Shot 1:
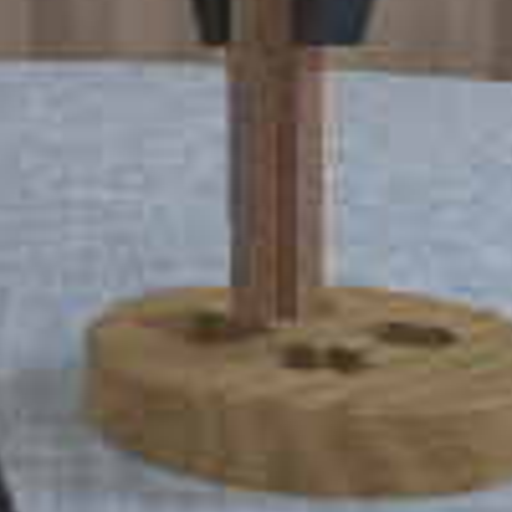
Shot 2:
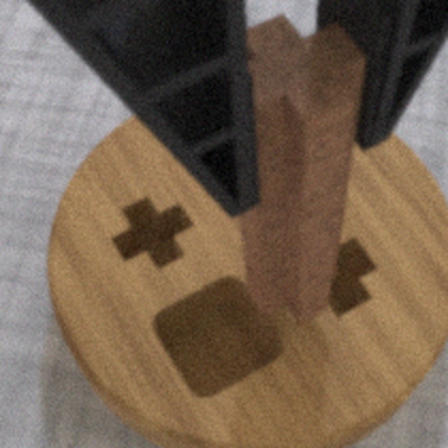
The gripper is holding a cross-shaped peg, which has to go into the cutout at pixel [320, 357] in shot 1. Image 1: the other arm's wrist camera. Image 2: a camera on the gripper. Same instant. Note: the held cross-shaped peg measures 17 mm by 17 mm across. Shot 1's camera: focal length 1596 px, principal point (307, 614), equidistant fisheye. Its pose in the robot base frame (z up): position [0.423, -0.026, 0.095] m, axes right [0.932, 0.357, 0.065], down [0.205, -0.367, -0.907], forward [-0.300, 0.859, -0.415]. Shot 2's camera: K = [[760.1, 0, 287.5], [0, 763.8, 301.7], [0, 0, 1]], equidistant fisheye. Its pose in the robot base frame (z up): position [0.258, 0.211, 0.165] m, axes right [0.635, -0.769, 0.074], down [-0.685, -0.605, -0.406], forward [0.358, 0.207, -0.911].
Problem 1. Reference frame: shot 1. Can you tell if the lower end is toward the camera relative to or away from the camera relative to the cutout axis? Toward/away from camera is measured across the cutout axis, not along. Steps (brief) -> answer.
Shot 1: lower end at (275, 314), cutout at (320, 357)
Shot 2: lower end at (291, 284), cutout at (330, 272)
Let g be the gap along the axis, d the offset away from shot 1's camera, and s the offset to the right in shot 1
s ≈ -8.9 mm
In shot 1 it looks 7.6 mm out along the axis: 0.96 g + 0.26 d = 7.6
In shot 2 it looks -6.9 mm across the axis (right is positive): -1.0 d + 0.07 s = -6.9
Solving: g = 6.2 mm, d = 6.3 mm
=> away
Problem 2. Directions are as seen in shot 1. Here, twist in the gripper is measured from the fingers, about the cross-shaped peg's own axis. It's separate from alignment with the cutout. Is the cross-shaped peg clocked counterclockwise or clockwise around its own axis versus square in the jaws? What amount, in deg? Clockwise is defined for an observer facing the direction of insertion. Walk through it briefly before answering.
Across its lower end, its midline runs from (241, 308) to (309, 319)
Square in the fingers, that would run from (241, 308) to (309, 319)
So it's rolled about 0°
=> 0°
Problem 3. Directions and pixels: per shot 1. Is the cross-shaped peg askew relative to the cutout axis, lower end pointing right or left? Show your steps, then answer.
Lower end at (275, 314)
50 mm back along its center line: (275, 46)
If it were straight, that would be at (292, 48)
The difference has a component of 17.4 px left
At about 5.55 px/mm, that's 17.4 / 5.55 = 3.1 mm
Its top leans asin(3.1 / 50) = 4° that way, so its lower end points right
=> right
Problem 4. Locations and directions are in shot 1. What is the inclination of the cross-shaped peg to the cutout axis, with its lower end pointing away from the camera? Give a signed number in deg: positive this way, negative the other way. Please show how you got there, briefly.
If it were straight, the cross-shaped peg would be seen about 76° from end-on
It's seen about 80° from end-on
Its top leans 80 - 76 = 4° away from the camera, so its lower end points toward the camera
=> -4
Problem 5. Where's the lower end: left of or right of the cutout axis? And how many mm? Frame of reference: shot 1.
left, 8.9 mm
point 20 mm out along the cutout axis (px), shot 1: (327, 252)
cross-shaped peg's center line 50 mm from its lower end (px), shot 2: (293, 151)
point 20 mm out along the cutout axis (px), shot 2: (342, 226)
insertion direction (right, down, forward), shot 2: [-0.07, 0.41, 0.91]
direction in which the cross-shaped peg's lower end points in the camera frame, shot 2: [0.00, 0.37, 0.93]
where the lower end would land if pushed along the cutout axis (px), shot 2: (289, 297)
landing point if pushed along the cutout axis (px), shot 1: (273, 346)
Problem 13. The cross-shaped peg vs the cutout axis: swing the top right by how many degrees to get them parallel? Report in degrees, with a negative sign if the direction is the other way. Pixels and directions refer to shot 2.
+4
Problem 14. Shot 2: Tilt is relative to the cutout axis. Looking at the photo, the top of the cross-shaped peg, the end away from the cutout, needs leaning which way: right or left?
right
